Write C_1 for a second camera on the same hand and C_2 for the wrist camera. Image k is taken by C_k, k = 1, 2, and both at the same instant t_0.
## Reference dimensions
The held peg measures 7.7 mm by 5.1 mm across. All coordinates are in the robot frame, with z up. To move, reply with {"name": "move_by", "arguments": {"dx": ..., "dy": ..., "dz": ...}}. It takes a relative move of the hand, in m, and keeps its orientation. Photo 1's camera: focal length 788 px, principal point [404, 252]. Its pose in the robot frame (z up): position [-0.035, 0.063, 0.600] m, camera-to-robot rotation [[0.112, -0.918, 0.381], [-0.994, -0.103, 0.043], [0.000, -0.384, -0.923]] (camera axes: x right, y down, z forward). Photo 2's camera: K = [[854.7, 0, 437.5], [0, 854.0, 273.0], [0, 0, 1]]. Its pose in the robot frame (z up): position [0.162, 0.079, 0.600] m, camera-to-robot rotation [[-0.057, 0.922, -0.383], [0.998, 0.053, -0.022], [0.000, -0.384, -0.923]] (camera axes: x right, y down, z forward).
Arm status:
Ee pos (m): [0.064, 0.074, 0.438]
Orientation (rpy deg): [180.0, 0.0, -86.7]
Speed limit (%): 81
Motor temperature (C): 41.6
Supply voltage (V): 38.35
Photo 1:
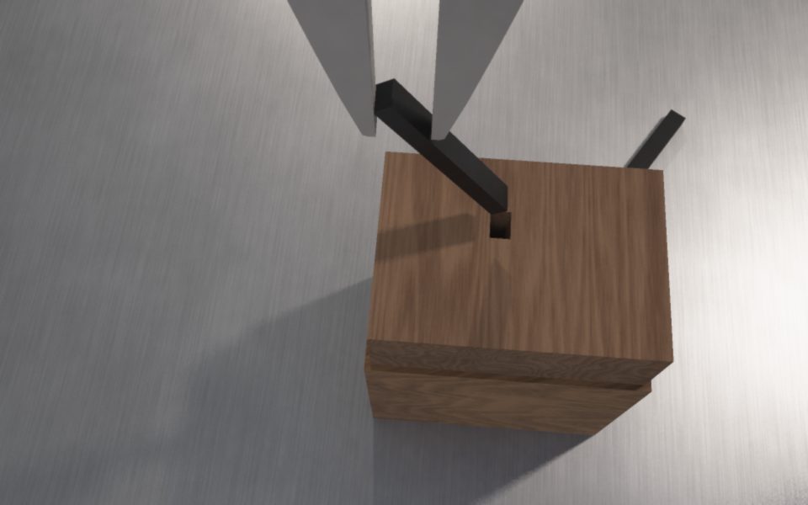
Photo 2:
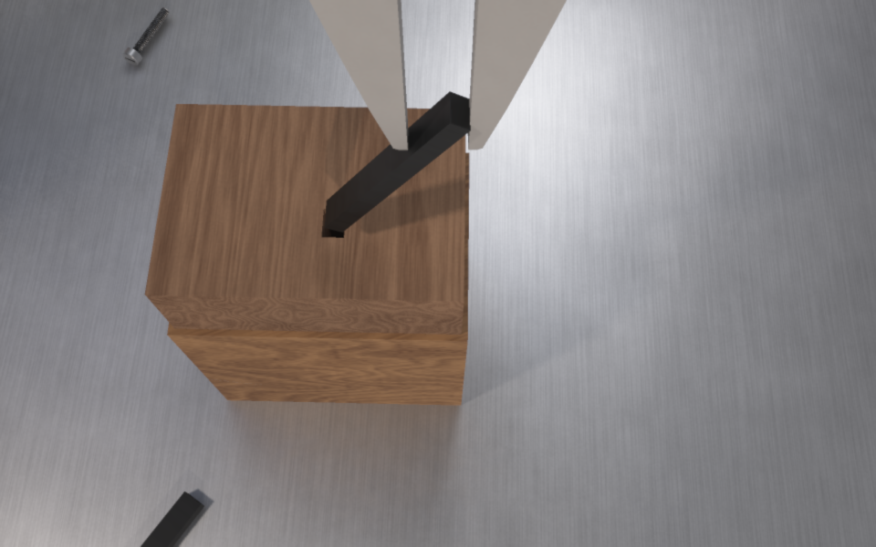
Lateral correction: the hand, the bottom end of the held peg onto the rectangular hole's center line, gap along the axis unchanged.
{"name": "move_by", "arguments": {"dx": -0.003, "dy": -0.002, "dz": 0.000}}
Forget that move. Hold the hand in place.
{"name": "move_by", "arguments": {"dx": 0.000, "dy": 0.000, "dz": 0.000}}
